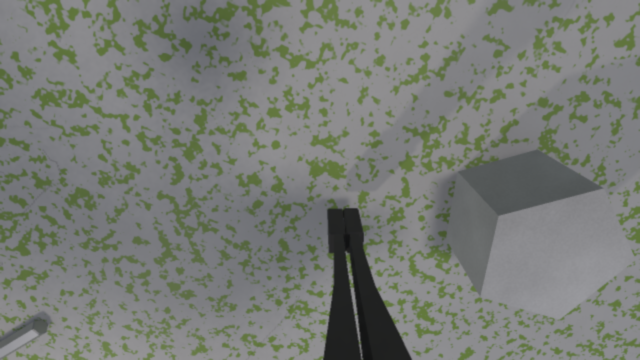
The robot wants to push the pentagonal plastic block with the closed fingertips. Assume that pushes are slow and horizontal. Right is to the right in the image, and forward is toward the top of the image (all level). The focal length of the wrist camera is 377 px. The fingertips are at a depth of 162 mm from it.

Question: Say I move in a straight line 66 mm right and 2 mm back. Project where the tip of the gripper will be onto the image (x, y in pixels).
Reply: (494, 220)

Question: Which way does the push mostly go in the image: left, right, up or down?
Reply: right

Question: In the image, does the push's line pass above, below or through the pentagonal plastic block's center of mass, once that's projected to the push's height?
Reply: Through it

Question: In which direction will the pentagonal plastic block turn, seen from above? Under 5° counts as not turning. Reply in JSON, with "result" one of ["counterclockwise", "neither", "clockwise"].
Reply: {"result": "neither"}
